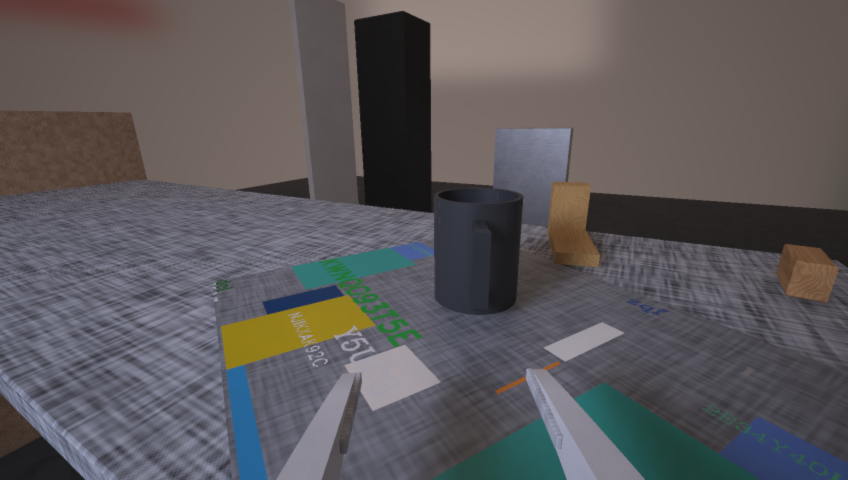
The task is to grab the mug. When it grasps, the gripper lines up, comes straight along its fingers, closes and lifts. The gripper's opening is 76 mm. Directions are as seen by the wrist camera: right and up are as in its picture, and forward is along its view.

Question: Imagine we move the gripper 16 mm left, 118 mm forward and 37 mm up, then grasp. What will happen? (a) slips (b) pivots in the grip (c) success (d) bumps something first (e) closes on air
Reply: d
